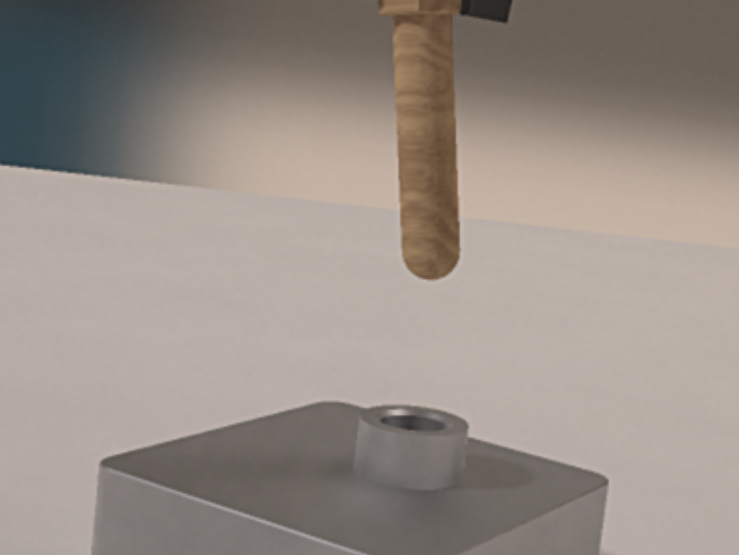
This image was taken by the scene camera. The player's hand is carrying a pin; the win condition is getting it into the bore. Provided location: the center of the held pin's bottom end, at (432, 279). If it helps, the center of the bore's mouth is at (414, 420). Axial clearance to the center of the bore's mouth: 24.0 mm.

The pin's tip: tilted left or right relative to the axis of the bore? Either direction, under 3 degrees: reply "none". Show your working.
Tip at (432, 279)
30 mm back along its center line: (425, 113)
If it were straight, that would be at (451, 115)
The difference has a component of 25.7 px left
At about 5.6 px/mm, that's 25.7 / 5.6 = 4.6 mm
Its top leans asin(4.6 / 30) = 9° that way, so its tip points right
So: Right
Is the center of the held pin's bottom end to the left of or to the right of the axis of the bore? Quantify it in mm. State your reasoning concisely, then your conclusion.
Tip at (432, 279), bore at (414, 420)
Gap along the axis ≈ 24.0 mm
Pushed straight in, it lands at (417, 407)
Its miss has a component of 1.1 px right
Scale that way ≈ 5.56 px/mm
Offset = 1.1 / 5.56 = 0.2 mm
So: 0.2 mm right
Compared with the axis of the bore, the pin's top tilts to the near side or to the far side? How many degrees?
1 degree to the far side
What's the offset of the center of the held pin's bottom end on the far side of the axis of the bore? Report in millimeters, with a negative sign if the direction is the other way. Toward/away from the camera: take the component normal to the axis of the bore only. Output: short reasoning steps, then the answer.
Tip at (432, 279), bore at (414, 420)
Gap along the axis ≈ 24.0 mm
Pushed straight in, it lands at (417, 407)
Its miss has a component of 12.6 px to the far side
Scale that way ≈ 1.46 px/mm
Offset = 12.6 / 1.46 = 8.6 mm
So: +8.6
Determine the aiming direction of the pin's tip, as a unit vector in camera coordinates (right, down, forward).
[0.03, 0.99, 0.12]
